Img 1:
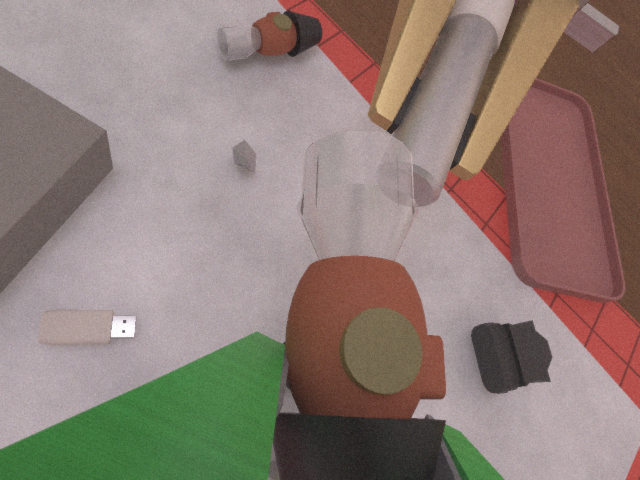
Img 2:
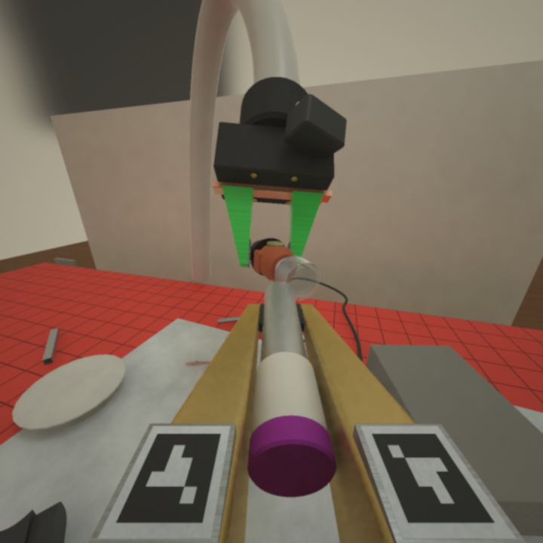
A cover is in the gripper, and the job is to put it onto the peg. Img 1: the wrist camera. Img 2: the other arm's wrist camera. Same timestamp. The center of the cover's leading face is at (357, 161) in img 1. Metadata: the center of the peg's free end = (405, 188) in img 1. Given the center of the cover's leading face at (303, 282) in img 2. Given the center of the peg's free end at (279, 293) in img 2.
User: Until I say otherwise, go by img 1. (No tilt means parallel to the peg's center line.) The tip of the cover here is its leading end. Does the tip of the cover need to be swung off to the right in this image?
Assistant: Yes.

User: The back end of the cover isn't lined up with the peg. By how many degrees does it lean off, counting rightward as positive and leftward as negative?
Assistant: +22°

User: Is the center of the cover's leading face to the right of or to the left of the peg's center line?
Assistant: left

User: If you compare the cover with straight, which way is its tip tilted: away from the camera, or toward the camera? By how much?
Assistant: Toward the camera, 5 degrees

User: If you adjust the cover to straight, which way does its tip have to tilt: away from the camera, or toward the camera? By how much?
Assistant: Away from the camera, 5 degrees

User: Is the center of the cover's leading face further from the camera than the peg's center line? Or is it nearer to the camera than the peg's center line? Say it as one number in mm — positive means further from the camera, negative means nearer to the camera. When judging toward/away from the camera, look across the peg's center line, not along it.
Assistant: -9

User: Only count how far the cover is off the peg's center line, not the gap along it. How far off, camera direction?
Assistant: 9 mm too close to the camera.
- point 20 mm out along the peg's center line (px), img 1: (378, 251)
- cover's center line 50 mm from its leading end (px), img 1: (355, 381)
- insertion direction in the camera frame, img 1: [0.41, -0.80, 0.45]
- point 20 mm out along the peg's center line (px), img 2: (278, 281)
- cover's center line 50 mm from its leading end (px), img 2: (272, 259)
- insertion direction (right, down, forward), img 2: [0.00, 0.35, -0.94]
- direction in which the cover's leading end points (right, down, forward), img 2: [0.39, 0.33, -0.86]
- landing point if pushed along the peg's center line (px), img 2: (304, 285)
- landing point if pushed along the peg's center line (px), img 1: (364, 146)
